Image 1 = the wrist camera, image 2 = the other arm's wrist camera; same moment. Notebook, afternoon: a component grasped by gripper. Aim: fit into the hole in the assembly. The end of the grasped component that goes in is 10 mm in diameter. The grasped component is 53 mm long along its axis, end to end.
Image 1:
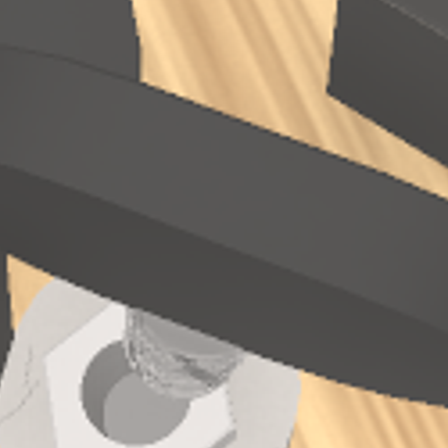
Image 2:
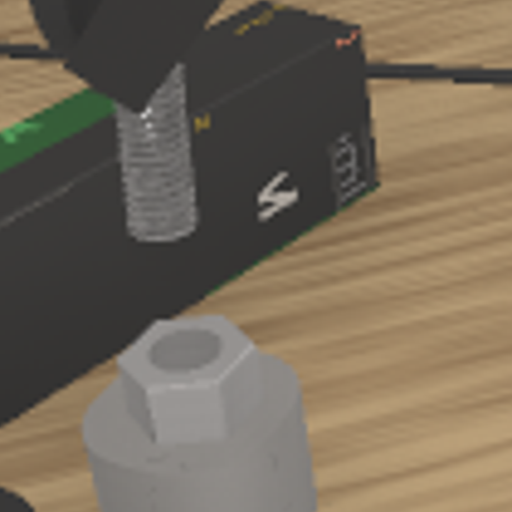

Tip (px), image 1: [183, 342]
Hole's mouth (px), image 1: [136, 391]
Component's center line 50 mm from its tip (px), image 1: [236, 200]
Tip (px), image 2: [163, 227]
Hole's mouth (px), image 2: [185, 349]
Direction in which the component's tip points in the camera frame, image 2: [0.06, 0.91, 0.42]
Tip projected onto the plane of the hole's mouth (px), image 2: [182, 328]
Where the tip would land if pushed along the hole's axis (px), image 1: [192, 373]
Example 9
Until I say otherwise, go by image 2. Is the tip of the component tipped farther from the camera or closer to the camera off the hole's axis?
Closer
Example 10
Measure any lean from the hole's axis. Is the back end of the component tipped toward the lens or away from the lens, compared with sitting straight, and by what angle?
Away from the lens, 5°
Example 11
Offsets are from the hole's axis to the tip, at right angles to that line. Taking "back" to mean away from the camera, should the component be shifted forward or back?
forward
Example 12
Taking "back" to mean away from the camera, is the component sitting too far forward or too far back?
too far back
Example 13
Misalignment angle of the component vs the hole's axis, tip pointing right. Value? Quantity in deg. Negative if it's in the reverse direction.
-4
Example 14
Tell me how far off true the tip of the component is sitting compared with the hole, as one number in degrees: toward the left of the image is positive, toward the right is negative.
4°
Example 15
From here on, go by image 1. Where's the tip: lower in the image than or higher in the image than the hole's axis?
Higher
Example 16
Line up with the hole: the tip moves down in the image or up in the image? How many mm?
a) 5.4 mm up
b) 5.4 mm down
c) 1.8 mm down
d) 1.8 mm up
c
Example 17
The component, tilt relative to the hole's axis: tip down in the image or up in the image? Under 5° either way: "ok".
ok
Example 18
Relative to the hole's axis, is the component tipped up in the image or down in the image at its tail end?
Down
